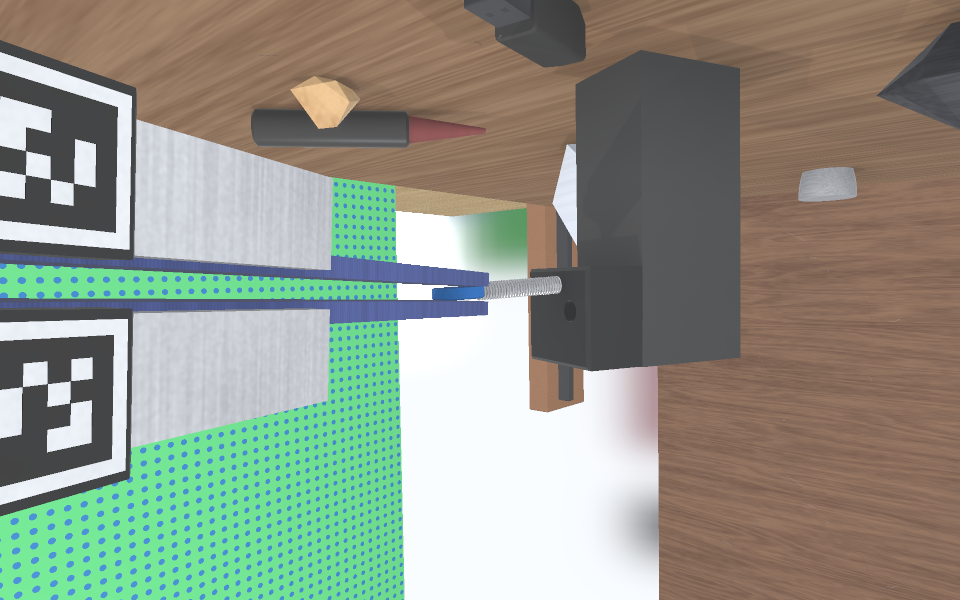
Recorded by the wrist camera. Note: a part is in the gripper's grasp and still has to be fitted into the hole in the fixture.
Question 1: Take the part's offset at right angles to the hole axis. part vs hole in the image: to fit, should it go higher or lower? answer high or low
low

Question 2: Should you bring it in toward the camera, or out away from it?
In toward the camera

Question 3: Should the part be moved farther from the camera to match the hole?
No

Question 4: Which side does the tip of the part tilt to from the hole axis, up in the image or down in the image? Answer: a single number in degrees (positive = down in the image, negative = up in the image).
-3

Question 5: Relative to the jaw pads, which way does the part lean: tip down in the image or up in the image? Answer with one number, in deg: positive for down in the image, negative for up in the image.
-6

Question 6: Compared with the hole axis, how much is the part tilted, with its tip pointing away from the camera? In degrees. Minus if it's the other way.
-2

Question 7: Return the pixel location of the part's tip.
(557, 284)

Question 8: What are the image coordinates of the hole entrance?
(569, 311)

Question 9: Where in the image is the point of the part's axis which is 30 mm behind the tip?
(457, 292)

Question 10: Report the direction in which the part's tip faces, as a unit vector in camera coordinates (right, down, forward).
[0.92, -0.08, 0.39]

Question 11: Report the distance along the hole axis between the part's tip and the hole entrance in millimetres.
1.4 mm

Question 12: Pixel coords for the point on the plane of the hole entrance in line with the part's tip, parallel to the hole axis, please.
(561, 284)
